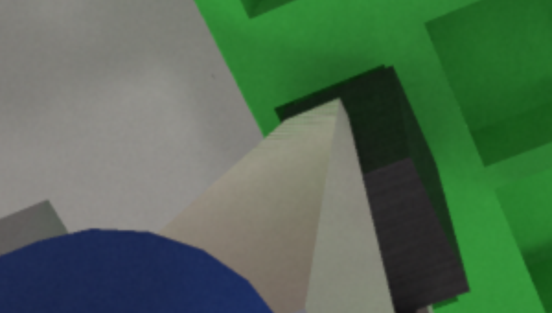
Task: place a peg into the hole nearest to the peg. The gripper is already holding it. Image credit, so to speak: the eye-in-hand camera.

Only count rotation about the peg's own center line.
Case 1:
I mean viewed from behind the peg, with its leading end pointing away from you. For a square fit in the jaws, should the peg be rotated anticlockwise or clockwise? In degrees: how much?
0.0 degrees
